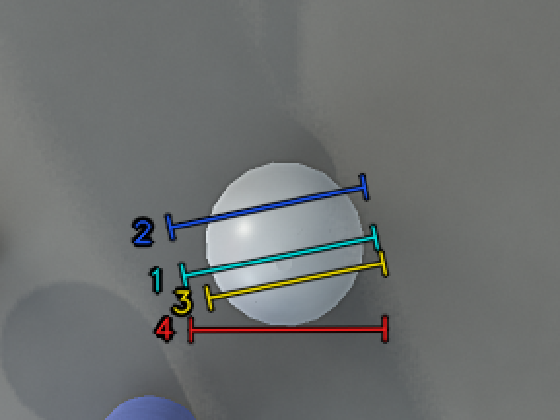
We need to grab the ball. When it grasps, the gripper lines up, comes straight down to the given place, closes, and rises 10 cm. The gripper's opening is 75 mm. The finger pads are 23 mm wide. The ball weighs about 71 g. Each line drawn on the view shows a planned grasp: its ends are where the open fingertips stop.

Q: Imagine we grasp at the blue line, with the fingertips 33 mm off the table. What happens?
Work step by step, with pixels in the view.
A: Open fingertips: [170, 227] and [364, 187]
Way in: clear.
The fingers overlap it by 27 mm from their tips.
Width at the pads: 59 mm
Once gripped, the pads press on it about 15° from head-on.
Weight: about 71 g
Center of mass: [284, 246], 16 mm horizontally from the middle of where it's gripped
The pads can hold that.
Answer: It's held firmly, and lifts cleanly.
